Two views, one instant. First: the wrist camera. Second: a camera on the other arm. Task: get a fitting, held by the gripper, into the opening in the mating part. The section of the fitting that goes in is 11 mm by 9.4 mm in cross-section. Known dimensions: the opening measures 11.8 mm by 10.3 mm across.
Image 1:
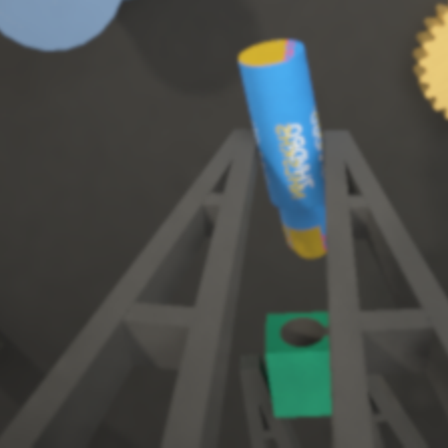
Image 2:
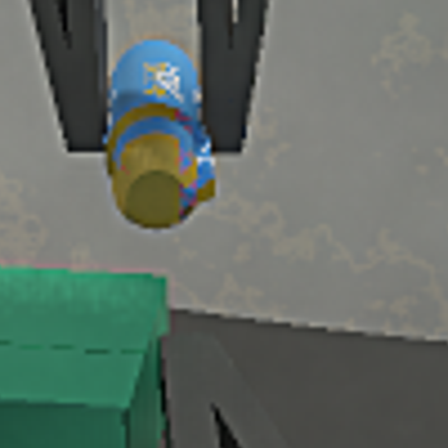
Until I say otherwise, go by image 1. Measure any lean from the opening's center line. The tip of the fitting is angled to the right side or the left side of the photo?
It is angled to the right side.
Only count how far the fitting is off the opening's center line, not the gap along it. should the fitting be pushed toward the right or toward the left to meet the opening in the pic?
toward the left
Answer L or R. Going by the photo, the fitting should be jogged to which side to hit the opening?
L
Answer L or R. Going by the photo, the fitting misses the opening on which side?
R
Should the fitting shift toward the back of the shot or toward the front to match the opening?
Toward the back
